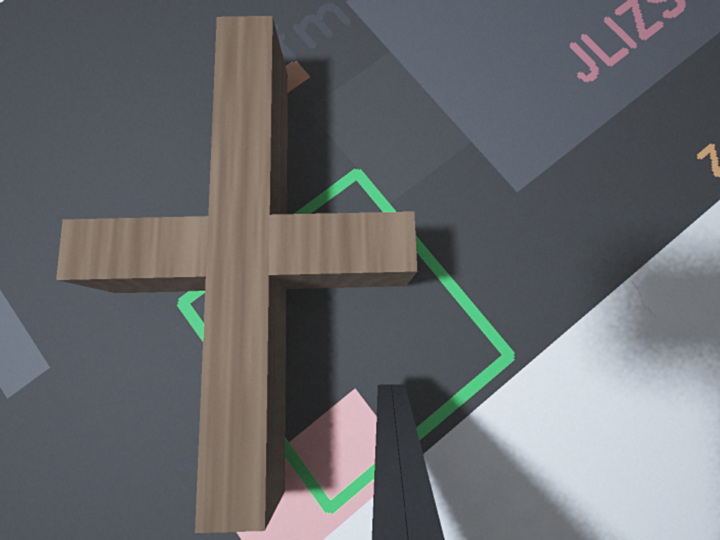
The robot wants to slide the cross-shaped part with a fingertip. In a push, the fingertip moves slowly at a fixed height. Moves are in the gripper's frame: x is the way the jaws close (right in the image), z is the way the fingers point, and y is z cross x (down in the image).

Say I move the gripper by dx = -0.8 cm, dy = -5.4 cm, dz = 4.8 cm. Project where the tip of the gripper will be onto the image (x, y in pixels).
(362, 179)

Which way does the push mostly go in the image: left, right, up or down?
up

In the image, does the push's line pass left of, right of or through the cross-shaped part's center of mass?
Right of it

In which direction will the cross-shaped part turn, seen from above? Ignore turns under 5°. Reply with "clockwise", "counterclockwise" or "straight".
counterclockwise

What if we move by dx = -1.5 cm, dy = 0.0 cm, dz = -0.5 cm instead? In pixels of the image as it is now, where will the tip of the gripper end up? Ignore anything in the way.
(344, 405)

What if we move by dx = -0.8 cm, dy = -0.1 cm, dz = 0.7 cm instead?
(365, 375)
